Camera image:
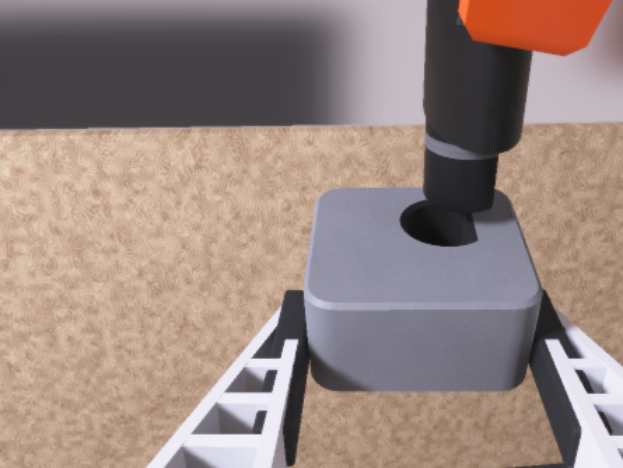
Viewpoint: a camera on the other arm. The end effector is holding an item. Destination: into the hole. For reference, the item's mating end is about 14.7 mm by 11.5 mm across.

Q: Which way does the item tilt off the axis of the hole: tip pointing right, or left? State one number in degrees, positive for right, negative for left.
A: 1
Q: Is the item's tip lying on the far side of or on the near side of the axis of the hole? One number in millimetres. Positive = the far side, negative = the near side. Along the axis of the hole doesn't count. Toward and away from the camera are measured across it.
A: 3.3
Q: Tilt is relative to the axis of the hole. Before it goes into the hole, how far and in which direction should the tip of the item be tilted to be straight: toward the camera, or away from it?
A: 3° away from the camera
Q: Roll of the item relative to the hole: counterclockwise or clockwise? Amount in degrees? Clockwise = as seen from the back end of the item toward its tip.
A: 2° counterclockwise
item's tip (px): (462, 194)
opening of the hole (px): (445, 220)
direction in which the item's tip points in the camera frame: [0.03, 0.82, 0.56]
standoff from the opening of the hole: 3.9 mm
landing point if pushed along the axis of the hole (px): (461, 212)
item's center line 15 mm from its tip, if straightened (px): (470, 116)
